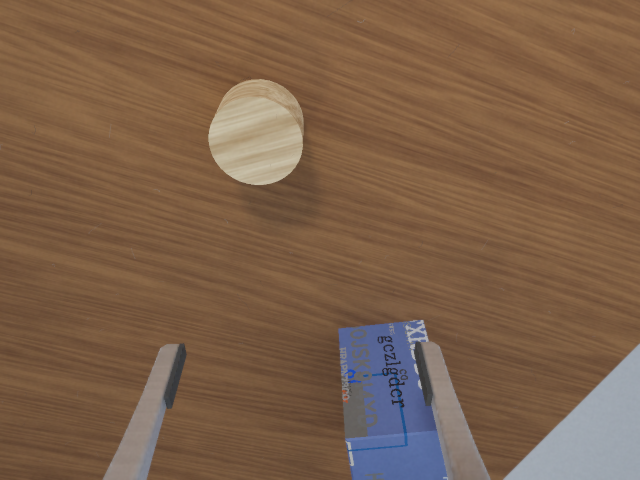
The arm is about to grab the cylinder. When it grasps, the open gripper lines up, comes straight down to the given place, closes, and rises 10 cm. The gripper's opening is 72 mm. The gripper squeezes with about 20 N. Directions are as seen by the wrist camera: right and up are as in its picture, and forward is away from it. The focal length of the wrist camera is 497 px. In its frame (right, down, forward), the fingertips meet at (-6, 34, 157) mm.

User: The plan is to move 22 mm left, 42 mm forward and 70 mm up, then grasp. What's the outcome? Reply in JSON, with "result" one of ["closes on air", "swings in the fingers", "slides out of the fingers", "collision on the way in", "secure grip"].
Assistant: {"result": "secure grip"}

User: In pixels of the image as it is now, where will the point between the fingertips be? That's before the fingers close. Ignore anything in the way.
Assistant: (249, 150)

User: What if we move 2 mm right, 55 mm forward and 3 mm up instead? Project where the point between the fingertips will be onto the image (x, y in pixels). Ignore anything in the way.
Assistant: (310, 313)

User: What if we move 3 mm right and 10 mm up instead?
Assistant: (311, 314)

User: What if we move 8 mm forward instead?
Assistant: (301, 342)

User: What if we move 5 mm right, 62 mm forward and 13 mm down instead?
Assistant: (316, 346)
